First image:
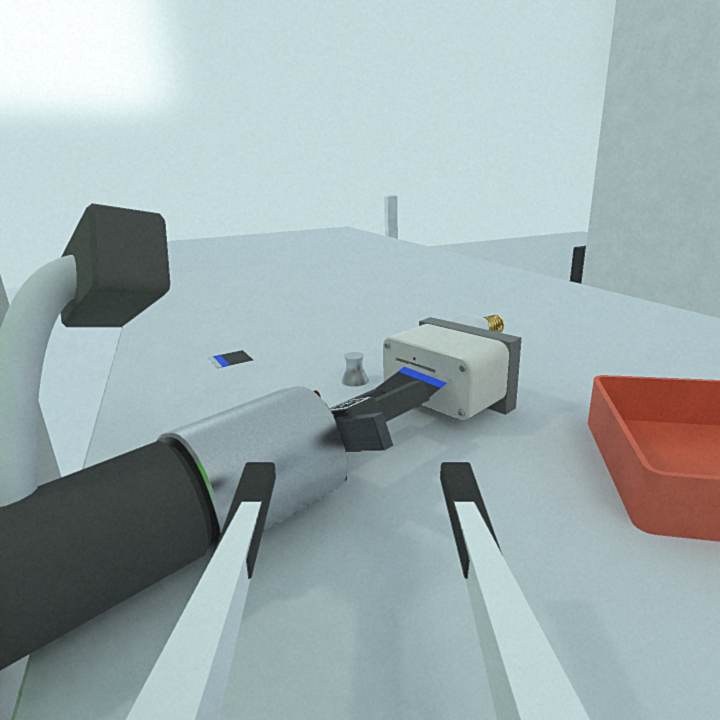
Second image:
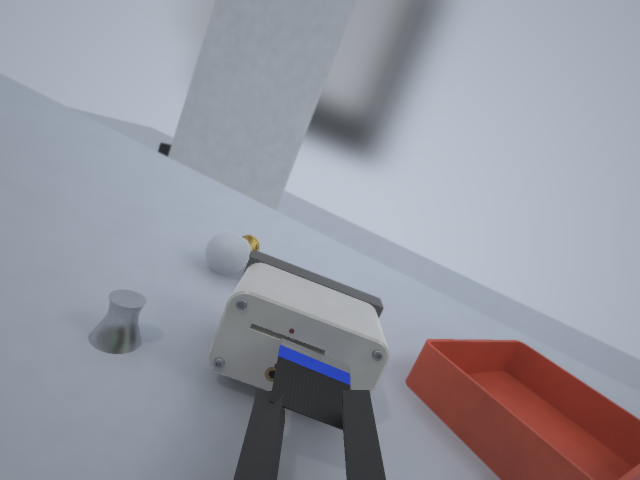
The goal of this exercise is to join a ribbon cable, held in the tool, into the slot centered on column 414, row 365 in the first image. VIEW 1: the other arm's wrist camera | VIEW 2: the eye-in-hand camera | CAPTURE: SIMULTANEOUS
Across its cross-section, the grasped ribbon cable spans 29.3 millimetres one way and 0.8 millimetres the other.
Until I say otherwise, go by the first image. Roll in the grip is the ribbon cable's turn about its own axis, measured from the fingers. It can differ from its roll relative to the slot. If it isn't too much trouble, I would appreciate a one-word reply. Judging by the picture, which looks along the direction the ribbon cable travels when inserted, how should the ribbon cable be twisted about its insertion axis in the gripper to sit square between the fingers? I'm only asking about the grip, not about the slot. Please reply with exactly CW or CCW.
CCW

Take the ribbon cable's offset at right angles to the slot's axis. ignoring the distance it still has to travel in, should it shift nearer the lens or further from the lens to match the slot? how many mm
further from the lens, 10 mm

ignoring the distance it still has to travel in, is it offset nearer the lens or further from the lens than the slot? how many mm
nearer the lens, 10 mm

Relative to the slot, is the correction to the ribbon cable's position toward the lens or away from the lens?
Away from the lens

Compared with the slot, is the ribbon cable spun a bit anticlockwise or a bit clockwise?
clockwise

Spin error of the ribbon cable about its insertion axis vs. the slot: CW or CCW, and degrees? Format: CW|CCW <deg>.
CW 5

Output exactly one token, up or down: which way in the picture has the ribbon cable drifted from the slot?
down

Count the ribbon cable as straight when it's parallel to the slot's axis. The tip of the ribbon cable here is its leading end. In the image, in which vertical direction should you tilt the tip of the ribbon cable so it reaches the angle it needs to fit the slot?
Down

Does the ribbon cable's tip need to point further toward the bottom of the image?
Yes
